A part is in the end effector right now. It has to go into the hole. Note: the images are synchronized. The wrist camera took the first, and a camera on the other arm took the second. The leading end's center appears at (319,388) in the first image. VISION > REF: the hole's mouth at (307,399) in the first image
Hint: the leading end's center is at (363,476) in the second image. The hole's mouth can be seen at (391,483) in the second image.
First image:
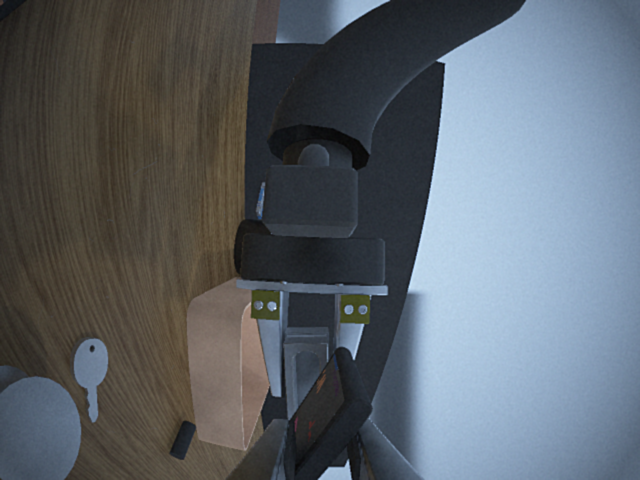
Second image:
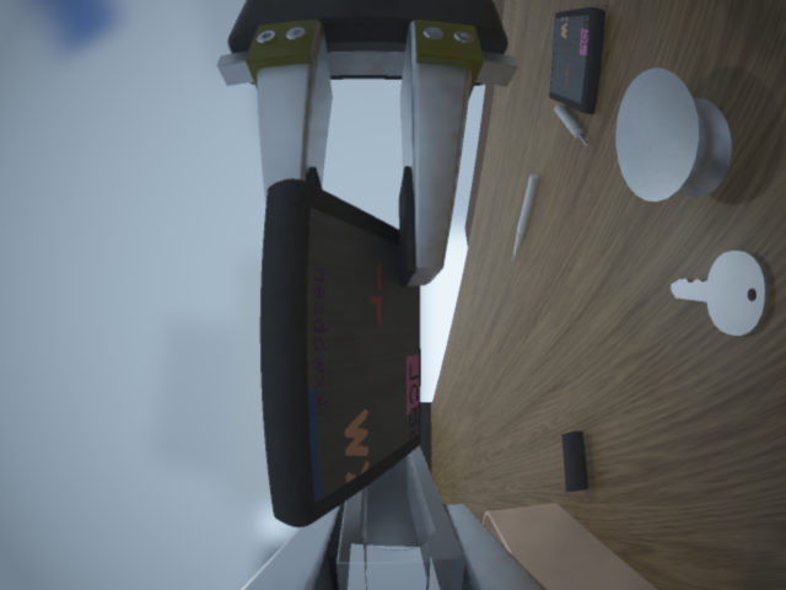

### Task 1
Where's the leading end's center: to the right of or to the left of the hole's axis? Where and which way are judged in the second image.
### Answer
left
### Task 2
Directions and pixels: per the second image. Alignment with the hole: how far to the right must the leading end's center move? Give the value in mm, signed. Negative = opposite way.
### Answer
7.4
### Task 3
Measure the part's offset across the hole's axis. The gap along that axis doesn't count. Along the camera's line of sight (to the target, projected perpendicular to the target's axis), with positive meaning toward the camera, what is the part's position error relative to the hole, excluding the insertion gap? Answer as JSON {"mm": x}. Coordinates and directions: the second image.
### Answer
{"mm": 11.4}
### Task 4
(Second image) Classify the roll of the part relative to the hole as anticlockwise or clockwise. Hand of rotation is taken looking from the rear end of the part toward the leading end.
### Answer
clockwise
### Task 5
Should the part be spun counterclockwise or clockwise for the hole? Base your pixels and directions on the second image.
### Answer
Counterclockwise
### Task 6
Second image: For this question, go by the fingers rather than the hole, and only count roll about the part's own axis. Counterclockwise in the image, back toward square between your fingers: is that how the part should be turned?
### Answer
Yes
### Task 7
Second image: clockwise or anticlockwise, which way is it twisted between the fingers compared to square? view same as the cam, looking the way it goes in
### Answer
clockwise
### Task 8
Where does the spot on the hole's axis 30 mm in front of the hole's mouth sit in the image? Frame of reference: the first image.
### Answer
(305,426)
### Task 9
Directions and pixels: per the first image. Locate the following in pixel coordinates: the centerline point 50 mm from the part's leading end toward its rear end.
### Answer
(321,439)
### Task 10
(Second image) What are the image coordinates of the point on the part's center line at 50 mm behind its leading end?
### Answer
(360,272)
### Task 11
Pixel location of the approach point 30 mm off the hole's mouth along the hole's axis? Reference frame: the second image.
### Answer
(390,383)
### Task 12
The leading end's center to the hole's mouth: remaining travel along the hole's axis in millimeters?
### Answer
8.1 mm
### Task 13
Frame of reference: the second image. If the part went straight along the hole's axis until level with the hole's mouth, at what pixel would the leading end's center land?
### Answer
(364,503)
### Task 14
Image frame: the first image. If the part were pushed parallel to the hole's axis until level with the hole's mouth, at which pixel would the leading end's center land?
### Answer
(319,382)
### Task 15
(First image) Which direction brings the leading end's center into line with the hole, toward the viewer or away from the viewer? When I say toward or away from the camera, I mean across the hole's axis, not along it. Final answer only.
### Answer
away
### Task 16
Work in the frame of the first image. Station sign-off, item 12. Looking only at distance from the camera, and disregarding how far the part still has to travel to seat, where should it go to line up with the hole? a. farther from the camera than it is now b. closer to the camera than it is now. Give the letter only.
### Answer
a
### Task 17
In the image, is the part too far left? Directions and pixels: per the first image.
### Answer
No
